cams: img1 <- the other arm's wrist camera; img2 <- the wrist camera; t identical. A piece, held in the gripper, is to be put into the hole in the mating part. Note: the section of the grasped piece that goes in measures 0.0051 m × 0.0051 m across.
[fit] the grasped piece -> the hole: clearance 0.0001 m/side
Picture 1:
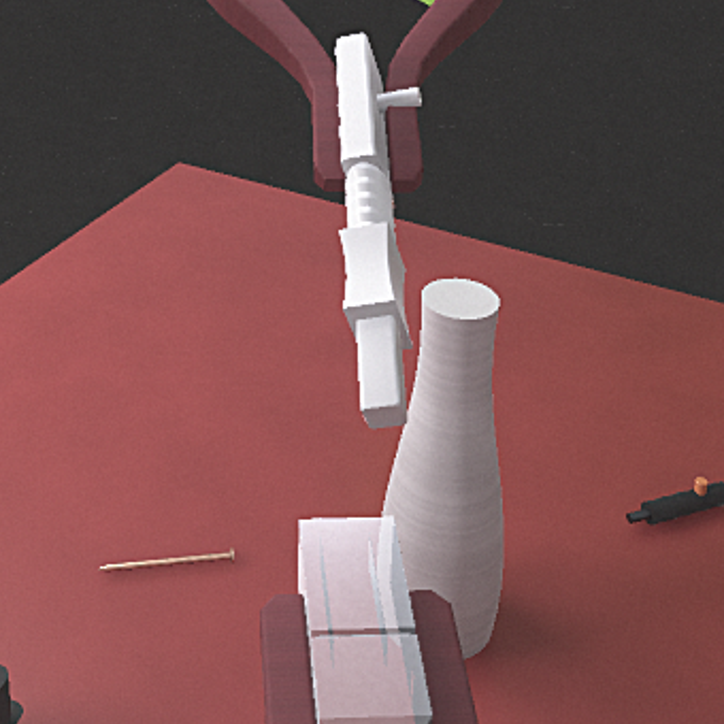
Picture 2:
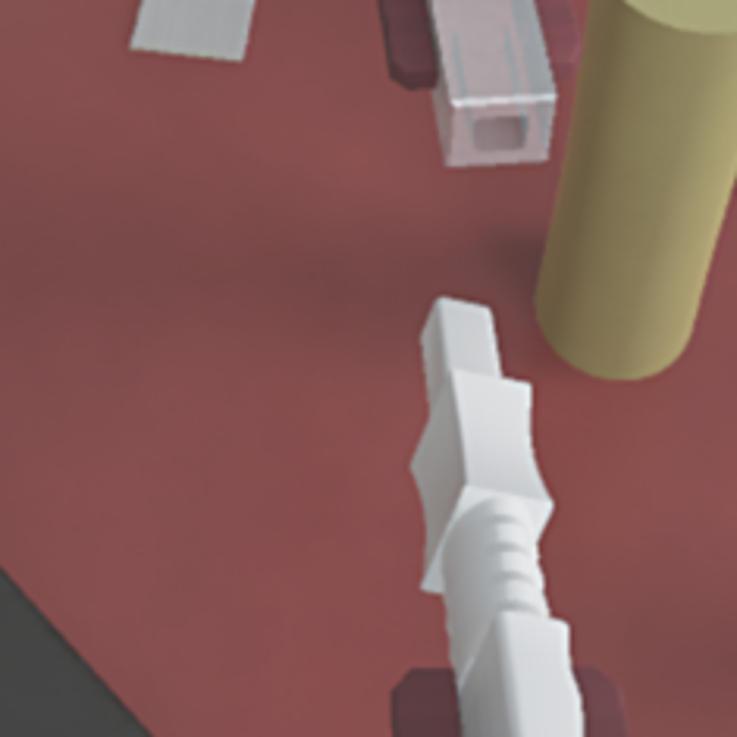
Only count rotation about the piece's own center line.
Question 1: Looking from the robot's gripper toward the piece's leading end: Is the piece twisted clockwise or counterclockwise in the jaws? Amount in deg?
Clockwise, 17°
